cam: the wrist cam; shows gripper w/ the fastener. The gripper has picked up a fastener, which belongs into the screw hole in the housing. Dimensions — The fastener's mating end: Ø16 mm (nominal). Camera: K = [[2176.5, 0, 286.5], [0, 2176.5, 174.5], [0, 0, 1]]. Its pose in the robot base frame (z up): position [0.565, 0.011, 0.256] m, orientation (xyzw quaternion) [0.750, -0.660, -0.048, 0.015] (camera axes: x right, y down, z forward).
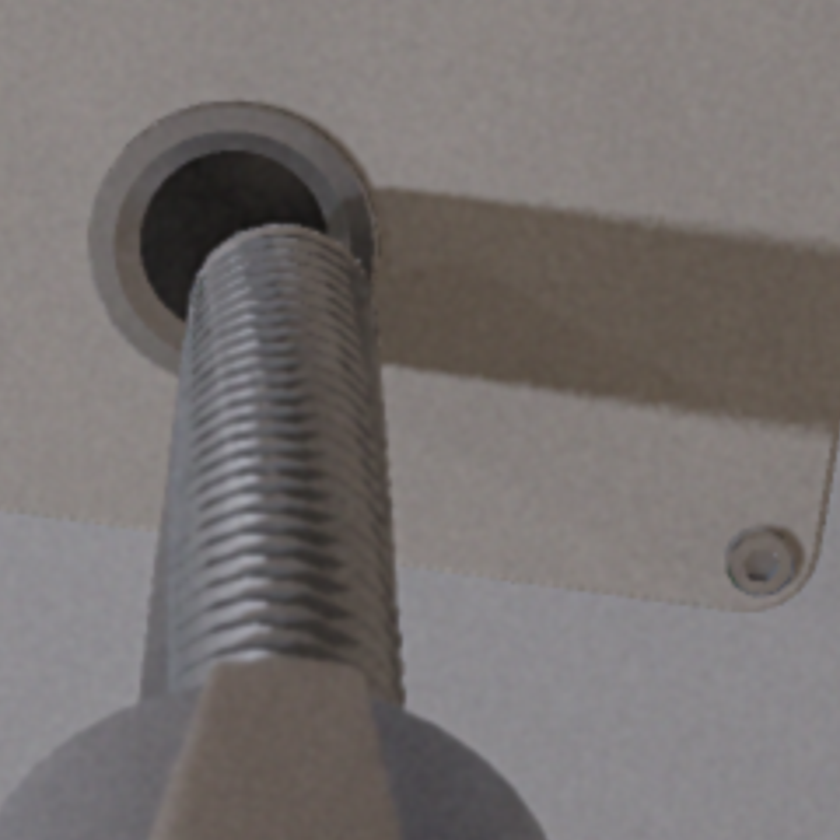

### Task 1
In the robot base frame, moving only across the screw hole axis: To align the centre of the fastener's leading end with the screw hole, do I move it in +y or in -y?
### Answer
+y
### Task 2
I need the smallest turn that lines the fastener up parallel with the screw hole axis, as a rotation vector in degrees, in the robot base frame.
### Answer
[-4, 11, 0]
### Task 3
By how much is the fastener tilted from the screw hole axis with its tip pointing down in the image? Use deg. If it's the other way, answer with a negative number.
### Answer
-12
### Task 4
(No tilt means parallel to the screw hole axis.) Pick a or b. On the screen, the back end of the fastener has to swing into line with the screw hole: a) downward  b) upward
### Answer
b
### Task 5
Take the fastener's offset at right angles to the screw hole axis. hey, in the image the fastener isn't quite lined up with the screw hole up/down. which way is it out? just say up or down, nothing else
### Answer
down
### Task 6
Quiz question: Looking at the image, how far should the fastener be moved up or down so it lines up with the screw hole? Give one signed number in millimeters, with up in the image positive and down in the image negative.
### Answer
+3.3 mm
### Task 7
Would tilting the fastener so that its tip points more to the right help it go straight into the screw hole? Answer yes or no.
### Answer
yes
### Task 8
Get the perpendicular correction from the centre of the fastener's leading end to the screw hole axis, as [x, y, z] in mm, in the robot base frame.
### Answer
[2.7, 5.4, 0.2]
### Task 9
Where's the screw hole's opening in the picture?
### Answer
(231, 248)
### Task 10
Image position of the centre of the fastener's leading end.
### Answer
(282, 307)
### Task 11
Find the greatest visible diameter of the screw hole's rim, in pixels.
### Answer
192
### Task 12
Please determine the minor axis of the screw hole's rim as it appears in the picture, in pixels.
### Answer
187
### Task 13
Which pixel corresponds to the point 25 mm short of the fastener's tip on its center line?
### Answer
(278, 446)
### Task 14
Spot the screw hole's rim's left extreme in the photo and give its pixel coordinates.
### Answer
(136, 247)
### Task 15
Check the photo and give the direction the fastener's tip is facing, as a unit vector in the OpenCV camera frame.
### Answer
[0.01, -0.35, 0.94]
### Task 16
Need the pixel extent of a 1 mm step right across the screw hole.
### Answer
11.4
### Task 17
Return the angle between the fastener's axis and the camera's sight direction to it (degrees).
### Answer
24
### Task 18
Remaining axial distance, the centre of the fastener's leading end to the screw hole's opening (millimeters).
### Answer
Unclear when looking along the axis: about 0 to 18 mm. A look from the side would help.
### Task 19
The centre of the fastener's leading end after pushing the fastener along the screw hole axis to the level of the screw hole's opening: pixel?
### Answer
(288, 286)
